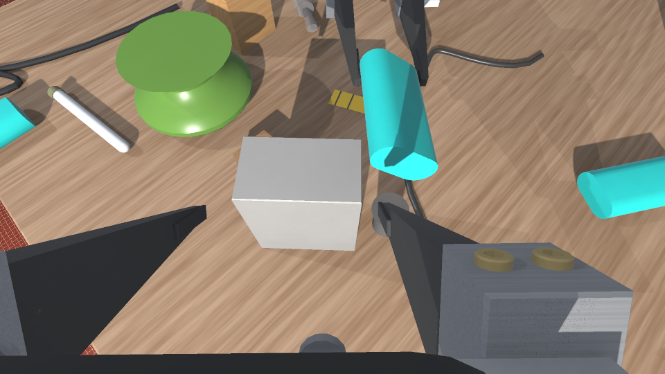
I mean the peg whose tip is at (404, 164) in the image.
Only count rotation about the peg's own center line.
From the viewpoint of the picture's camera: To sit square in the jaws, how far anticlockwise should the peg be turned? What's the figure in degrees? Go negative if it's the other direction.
32
